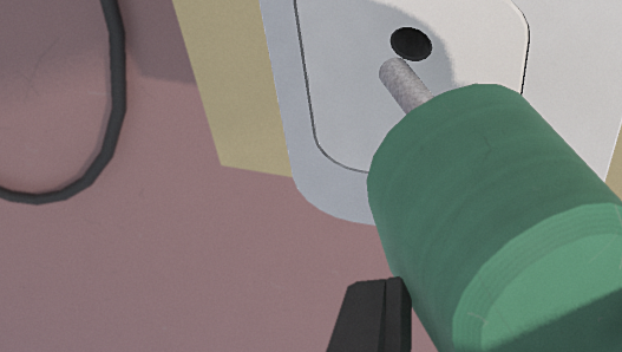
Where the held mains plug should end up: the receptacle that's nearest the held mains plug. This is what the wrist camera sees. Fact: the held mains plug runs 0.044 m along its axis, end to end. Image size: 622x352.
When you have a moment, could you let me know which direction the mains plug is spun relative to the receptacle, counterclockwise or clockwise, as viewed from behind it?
Counterclockwise
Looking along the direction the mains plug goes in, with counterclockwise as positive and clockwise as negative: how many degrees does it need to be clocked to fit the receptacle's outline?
-10°
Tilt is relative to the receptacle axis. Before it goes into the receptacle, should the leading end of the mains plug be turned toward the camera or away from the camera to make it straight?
toward
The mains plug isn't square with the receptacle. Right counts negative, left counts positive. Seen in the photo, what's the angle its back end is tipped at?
-33°
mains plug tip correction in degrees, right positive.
33
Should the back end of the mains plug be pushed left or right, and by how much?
Left, 33°
